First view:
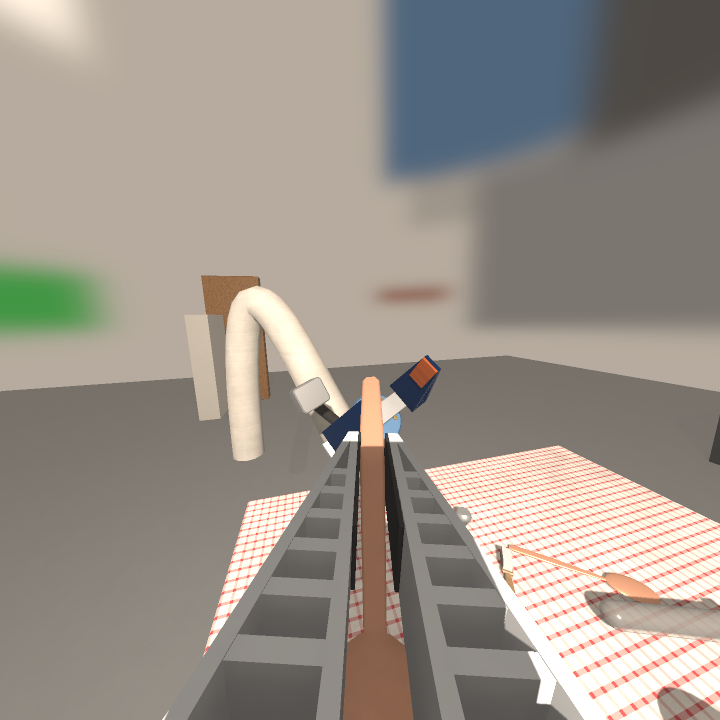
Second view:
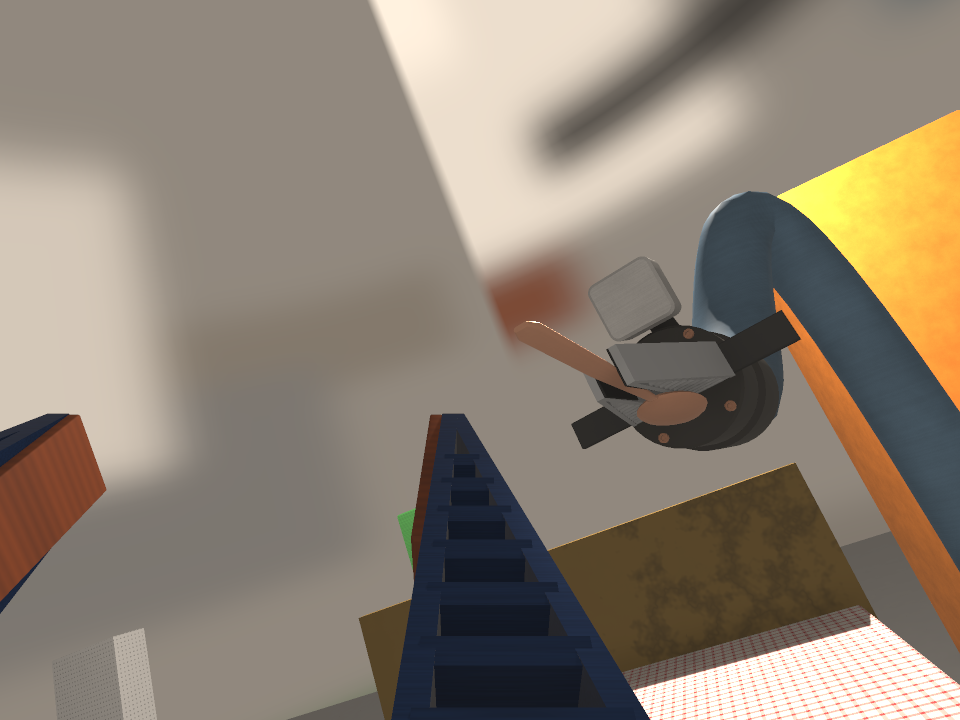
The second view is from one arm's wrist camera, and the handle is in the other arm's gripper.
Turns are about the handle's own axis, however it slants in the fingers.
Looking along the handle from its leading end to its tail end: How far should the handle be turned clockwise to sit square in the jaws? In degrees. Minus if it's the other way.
-4
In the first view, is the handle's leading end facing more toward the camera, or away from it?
Away
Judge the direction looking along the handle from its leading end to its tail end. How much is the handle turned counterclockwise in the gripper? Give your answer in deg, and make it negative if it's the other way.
-4
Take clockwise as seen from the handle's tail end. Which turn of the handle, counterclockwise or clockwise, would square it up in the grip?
Clockwise
